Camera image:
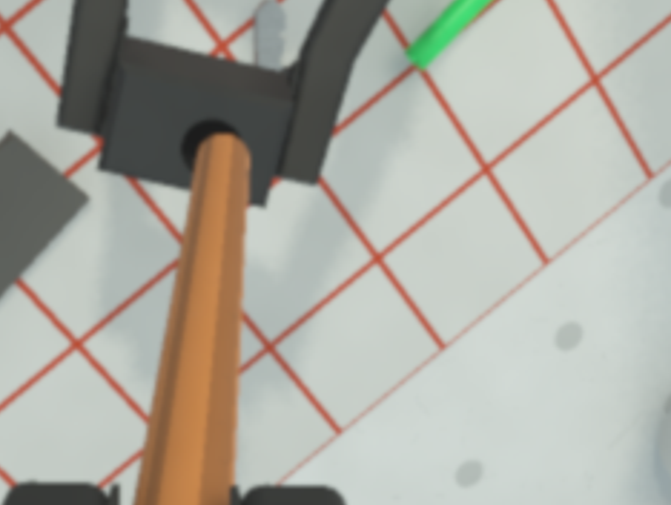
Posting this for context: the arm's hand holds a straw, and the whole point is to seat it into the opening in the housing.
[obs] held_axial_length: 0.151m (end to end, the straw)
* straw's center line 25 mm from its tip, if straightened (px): [225, 200]

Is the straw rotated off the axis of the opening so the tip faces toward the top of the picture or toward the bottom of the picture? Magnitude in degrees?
0°
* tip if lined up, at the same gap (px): [212, 186]

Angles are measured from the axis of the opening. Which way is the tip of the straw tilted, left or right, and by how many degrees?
Right, 3 degrees
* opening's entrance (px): [211, 149]

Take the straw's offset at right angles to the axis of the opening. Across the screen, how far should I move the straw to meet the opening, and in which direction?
2 mm to the left
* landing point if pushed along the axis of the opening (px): [221, 125]
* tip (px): [223, 159]

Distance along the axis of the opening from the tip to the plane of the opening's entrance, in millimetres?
Unclear when looking along the axis: about 13 to 40 mm. A look from the side would help.
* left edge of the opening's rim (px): [180, 149]

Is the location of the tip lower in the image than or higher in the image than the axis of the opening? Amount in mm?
5 mm higher

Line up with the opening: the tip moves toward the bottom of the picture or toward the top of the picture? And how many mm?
5 mm down
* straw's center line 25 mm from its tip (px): [218, 199]
